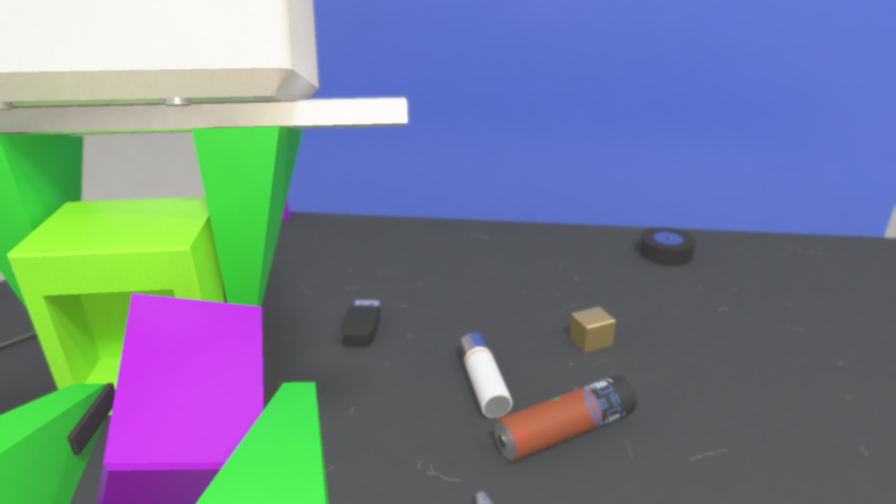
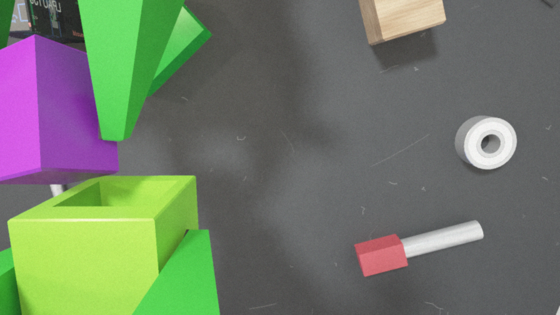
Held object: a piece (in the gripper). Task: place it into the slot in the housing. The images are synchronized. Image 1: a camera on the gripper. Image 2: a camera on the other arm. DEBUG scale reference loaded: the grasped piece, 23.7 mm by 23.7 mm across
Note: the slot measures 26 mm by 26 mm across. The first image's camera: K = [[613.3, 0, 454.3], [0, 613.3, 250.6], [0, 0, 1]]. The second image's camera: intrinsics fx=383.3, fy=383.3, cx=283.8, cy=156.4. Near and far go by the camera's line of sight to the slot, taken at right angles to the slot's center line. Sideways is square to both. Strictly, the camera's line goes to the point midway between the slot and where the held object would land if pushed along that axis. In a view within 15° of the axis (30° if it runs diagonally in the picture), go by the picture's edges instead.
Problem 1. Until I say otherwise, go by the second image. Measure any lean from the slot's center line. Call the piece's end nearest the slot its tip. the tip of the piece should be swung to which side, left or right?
right
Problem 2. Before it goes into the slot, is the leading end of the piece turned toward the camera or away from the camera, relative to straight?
toward
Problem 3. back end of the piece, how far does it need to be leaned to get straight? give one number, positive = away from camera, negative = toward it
-20°
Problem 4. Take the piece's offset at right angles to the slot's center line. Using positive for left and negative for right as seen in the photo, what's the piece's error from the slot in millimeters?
+16.8 mm
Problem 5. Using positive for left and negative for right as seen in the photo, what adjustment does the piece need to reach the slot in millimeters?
-16.8 mm
